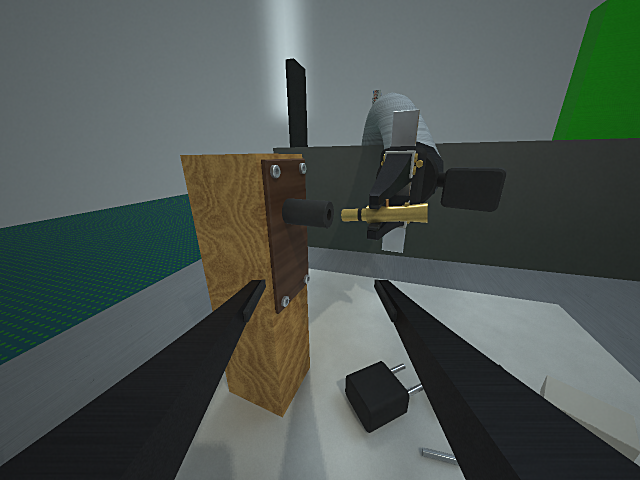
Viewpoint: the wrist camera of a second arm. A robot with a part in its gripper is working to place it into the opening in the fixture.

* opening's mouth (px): x=329, y=214
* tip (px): x=343, y=215
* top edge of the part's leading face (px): x=343, y=209
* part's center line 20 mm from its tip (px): x=390, y=213
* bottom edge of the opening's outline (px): x=328, y=220
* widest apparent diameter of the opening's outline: 12 px
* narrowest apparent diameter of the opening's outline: 4 px
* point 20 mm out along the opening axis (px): x=368, y=218
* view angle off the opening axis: 69.4 degrees
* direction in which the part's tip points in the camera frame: [-0.91, -0.02, 0.42]

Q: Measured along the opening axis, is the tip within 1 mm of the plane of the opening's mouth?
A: no
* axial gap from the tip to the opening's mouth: 11 mm
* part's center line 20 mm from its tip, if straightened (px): x=390, y=219
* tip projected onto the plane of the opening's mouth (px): x=319, y=213

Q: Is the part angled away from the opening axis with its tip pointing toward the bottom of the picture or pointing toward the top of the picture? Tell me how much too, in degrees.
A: 6.4 degrees down

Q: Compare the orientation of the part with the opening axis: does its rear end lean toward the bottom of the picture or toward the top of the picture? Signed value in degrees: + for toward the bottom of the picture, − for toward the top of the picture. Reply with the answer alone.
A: -6.4

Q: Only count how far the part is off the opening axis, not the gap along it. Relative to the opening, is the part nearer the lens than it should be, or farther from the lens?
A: Nearer

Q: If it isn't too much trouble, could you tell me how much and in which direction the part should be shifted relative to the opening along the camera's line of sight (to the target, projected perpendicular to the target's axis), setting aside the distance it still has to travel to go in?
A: 13 mm away from the camera
